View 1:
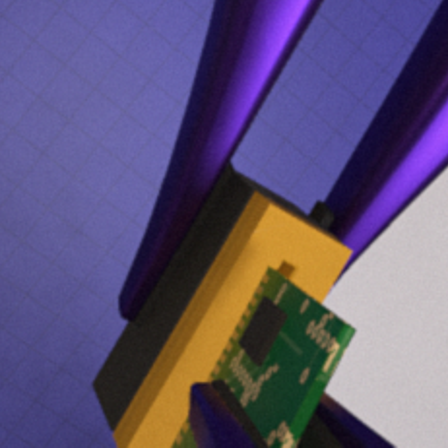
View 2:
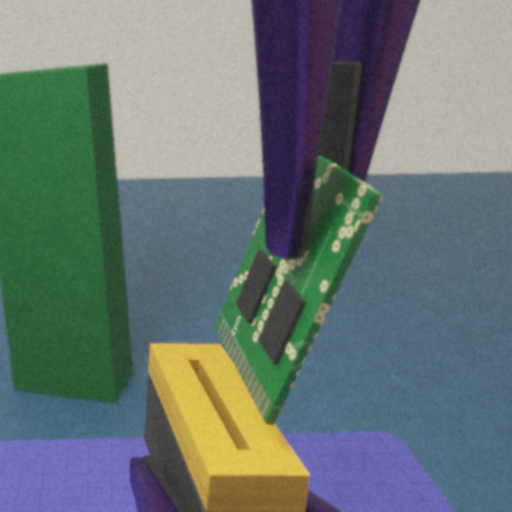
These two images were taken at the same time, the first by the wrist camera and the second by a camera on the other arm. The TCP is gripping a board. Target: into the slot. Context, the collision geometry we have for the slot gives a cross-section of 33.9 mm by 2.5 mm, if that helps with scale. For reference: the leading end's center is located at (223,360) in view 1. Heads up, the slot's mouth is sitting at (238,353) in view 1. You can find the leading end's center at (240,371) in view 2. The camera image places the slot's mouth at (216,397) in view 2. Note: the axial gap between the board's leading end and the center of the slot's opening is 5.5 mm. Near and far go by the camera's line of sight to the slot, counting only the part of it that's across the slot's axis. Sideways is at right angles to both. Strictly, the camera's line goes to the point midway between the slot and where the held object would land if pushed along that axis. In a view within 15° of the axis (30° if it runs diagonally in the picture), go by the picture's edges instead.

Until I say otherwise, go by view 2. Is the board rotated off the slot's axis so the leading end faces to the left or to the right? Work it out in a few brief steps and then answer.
Leading end at (240,371)
30 mm back along its center line: (298,238)
If it were straight, that would be at (254,228)
The difference has a component of 44.6 px to the right
At about 5.67 px/mm, that's 44.6 / 5.67 = 7.9 mm
Its rear end leans asin(7.9 / 30) = 15° that way, so its leading end points to the left
Answer: Left
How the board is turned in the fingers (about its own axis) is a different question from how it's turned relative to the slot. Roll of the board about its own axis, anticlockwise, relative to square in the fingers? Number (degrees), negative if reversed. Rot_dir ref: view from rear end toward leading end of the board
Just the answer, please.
-30
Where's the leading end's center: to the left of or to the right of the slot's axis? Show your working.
Leading end at (240,371), slot at (216,397)
Gap along the axis ≈ 5.5 mm
Pushed straight in, it lands at (237,396)
Its miss has a component of 21.3 px to the right
Scale that way ≈ 5.22 px/mm
Offset = 21.3 / 5.22 = 4.1 mm
Answer: Right
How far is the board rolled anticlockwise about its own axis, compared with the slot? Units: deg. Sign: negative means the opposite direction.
0
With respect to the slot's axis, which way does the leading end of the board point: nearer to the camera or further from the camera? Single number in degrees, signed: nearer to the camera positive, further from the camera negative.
-1
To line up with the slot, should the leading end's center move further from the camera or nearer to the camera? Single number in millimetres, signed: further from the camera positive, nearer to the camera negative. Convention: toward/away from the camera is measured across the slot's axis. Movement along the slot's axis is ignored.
-2.4
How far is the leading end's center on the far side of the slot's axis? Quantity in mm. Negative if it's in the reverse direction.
+2.4
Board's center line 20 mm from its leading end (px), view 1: (246,393)
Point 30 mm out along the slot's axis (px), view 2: (229,256)
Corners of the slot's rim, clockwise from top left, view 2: (187,358), (199,358), (252,448), (238,448)
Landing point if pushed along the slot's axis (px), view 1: (212,344)
